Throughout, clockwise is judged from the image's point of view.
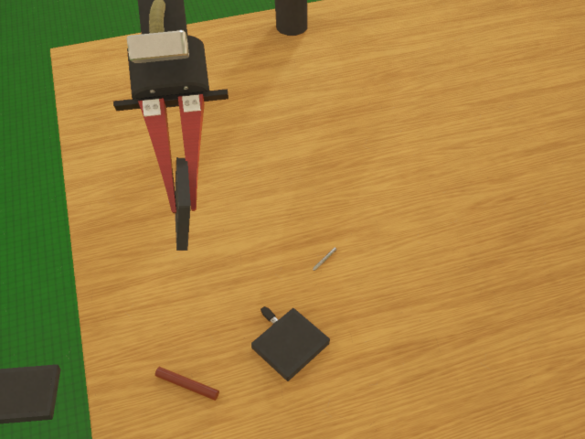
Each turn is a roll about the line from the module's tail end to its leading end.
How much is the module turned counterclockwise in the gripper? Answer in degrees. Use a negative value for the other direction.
-10
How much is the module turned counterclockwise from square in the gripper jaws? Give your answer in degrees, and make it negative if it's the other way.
-10
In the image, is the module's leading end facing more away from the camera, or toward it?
toward
